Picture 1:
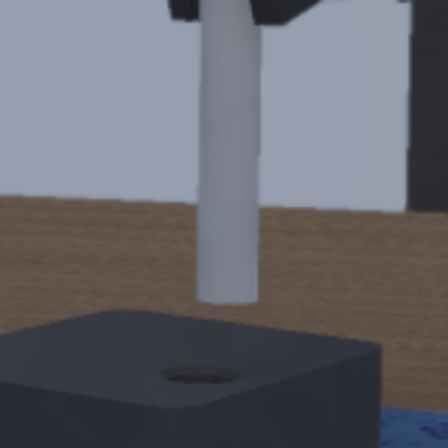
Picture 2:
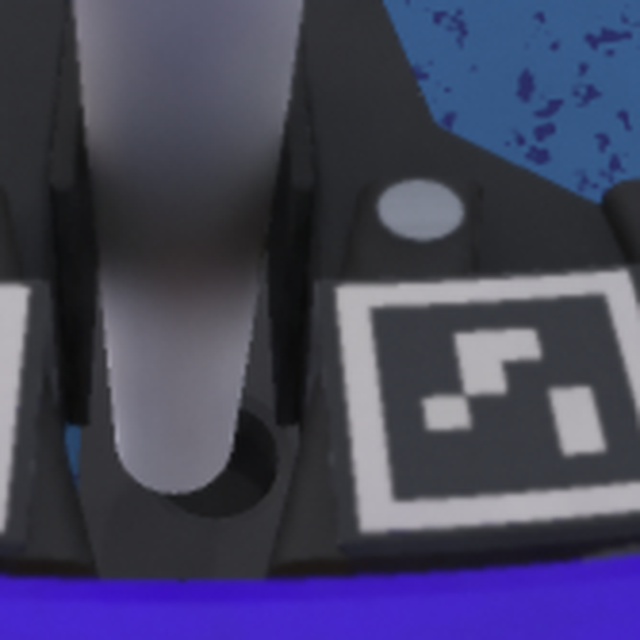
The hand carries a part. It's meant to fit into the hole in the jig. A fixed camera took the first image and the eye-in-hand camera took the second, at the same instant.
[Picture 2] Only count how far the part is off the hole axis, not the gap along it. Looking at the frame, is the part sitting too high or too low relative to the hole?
Too low

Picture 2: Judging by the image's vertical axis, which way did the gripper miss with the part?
Down

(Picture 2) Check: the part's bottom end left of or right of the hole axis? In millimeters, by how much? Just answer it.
Left, 4.9 mm

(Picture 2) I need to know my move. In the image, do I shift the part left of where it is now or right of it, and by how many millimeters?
Right of it, 4.9 mm
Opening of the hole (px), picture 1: (200, 374)
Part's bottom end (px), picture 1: (226, 299)
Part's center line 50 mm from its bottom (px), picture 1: (230, 51)
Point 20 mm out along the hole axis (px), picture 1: (201, 277)
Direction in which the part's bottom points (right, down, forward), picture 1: [-0.01, 1.00, 0.08]
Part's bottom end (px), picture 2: (174, 439)
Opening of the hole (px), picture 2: (216, 457)
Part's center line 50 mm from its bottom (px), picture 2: (179, 280)
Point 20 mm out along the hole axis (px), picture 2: (221, 411)
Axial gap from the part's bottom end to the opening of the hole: 15.8 mm
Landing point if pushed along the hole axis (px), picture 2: (174, 473)
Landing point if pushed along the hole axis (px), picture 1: (225, 376)
